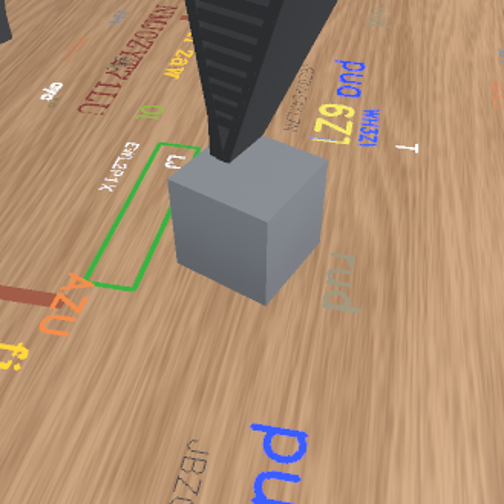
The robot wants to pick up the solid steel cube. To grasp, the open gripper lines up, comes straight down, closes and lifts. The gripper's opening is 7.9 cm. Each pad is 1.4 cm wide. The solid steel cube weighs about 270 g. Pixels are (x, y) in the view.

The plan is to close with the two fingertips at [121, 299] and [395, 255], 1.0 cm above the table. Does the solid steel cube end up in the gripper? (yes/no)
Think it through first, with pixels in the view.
Way in: clear.
The fingers overlap it by 2.2 cm from their tips.
They meet a corner or a slope.
That's too steep for friction to hold.
Answer: no
